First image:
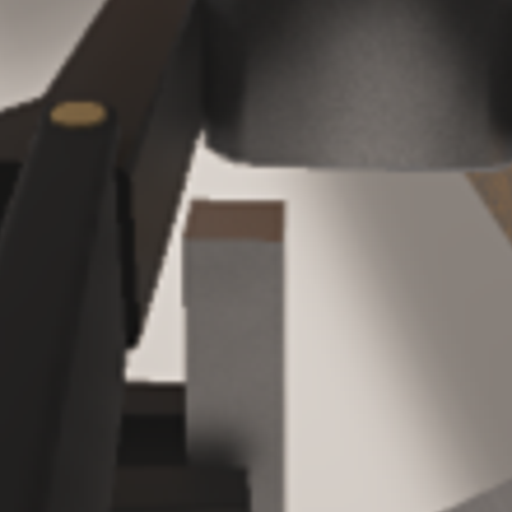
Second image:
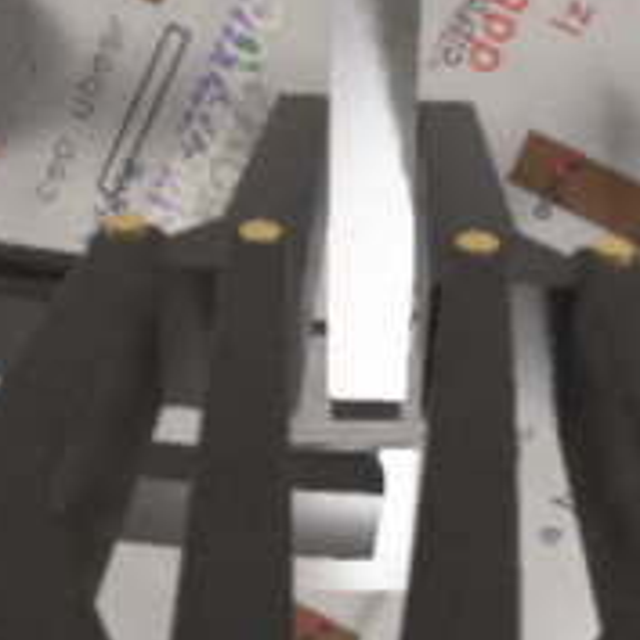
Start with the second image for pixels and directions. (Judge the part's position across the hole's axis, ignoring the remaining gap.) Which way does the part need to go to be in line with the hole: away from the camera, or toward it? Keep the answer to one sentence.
It needs to go away from the camera.
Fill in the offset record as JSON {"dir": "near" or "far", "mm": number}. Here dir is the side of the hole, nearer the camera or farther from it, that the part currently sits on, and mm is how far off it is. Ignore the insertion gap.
{"dir": "near", "mm": 12.7}
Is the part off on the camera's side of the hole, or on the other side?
the camera's side
